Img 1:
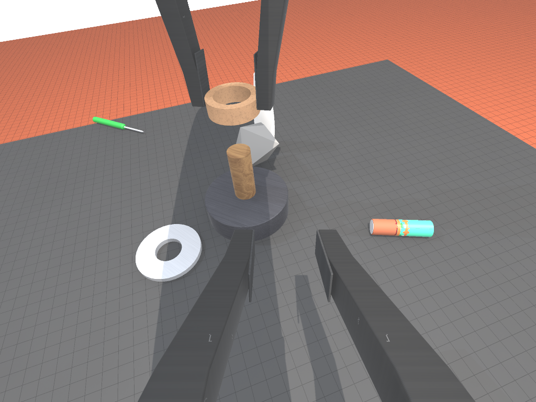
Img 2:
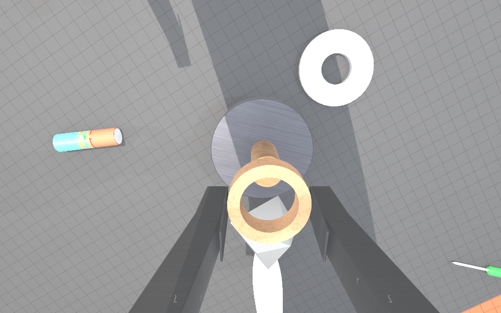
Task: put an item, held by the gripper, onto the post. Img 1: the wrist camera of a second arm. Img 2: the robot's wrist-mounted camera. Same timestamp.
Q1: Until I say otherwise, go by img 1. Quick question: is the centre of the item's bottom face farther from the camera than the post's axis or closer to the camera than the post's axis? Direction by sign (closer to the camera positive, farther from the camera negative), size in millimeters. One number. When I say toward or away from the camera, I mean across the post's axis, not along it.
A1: -0.6
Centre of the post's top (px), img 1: [238, 150]
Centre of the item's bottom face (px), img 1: [234, 111]
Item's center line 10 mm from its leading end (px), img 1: [232, 98]
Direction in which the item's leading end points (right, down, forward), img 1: [0.06, 0.68, 0.73]
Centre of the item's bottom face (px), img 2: [267, 195]
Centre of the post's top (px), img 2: [267, 171]
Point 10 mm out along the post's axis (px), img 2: [268, 176]
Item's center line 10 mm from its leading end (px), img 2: [268, 203]
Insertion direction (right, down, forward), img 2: [0.00, -0.25, 0.97]
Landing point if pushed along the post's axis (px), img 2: [264, 173]
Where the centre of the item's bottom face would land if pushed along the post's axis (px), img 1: [240, 149]
